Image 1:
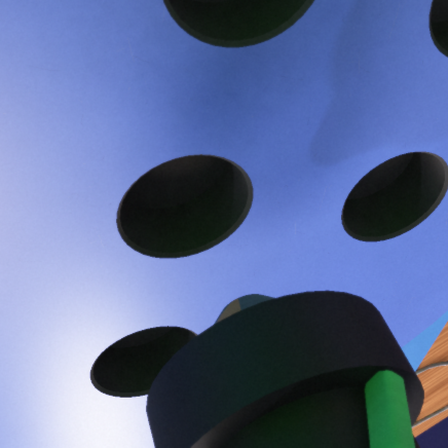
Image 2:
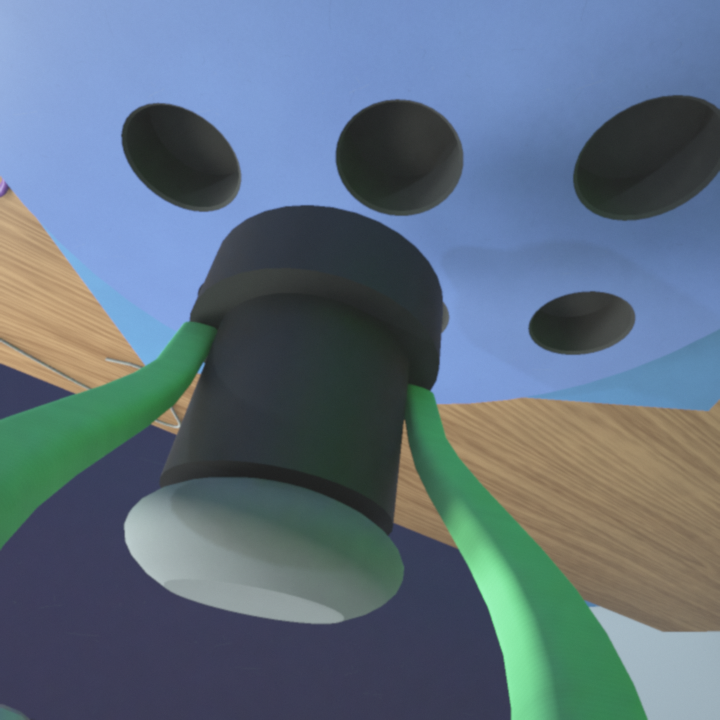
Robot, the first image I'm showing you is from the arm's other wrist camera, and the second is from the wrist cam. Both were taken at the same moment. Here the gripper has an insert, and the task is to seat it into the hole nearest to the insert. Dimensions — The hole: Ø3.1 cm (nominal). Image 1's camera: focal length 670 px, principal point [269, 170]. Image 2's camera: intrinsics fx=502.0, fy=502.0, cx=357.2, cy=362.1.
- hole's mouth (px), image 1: [187, 209]
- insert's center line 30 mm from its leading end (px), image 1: [292, 429]
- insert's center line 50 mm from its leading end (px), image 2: [298, 422]

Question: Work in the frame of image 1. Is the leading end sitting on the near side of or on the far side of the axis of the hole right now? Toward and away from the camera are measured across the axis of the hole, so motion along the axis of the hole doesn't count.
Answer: far side

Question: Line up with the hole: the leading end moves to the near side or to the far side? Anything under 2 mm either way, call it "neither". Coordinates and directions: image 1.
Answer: near side
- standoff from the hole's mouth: 21.3 mm
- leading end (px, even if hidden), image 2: [339, 250]
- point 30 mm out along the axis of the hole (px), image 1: [225, 309]
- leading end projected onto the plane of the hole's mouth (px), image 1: [218, 245]
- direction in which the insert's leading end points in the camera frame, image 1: [-0.34, -0.64, 0.69]
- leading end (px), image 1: [245, 311]
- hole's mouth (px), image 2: [398, 163]
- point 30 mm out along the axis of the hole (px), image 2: [385, 241]
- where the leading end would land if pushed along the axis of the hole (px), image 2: [352, 198]

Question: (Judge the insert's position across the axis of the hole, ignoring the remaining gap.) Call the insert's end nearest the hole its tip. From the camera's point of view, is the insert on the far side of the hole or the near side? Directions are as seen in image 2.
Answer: The far side
